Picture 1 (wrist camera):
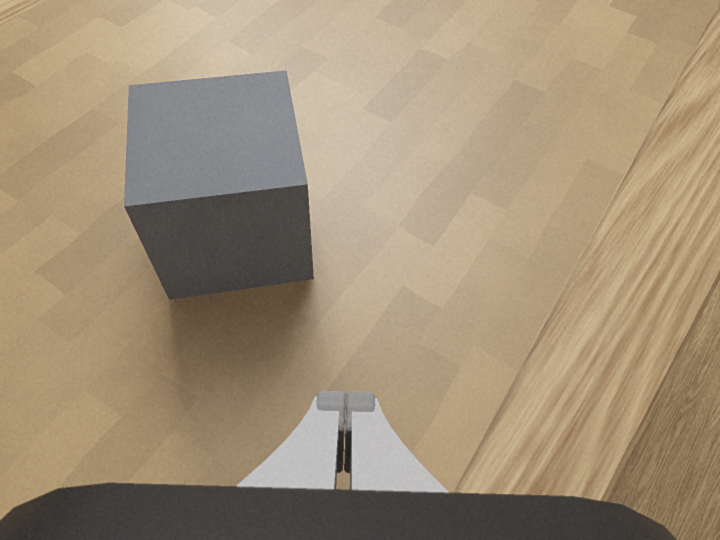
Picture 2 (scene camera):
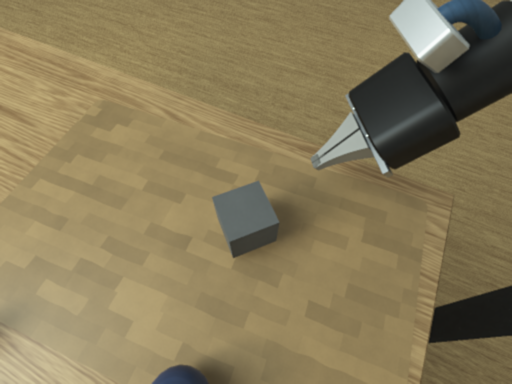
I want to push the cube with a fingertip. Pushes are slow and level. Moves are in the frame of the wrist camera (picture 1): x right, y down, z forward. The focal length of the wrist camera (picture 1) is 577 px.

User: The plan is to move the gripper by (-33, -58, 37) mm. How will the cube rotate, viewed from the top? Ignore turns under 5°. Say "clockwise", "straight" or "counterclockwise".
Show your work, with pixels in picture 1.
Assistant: The push goes from (345, 411) to (237, 186).
In picture 1, it goes mostly up.
The center of mass is at (226, 187). Projected to the push's height, it's at (216, 147).
The push's line passes through the center of mass.
Pushing up, through the center of mass, slides it with almost no turn.
Answer: straight

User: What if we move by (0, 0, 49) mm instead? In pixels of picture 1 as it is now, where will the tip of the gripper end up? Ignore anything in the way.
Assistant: (349, 373)

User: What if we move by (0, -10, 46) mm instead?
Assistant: (349, 342)

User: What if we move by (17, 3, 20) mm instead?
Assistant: (411, 403)

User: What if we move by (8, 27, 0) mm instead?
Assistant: (377, 525)

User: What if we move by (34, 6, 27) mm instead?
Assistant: (468, 408)

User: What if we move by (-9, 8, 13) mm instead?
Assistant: (310, 428)

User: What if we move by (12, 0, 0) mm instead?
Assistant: (395, 411)
